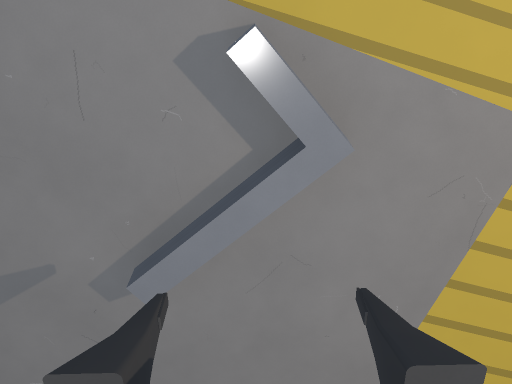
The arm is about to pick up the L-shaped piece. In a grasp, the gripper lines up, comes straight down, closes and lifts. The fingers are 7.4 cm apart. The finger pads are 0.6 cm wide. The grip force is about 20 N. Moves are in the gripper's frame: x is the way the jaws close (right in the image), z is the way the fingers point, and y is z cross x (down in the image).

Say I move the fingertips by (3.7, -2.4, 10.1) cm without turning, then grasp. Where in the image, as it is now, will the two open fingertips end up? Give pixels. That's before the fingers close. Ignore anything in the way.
(257, 152) and (385, 148)

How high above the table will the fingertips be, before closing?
1.4 cm

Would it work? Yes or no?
Yes

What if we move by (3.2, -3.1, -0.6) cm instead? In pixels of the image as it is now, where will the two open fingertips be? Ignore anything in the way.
(246, 234) and (457, 229)
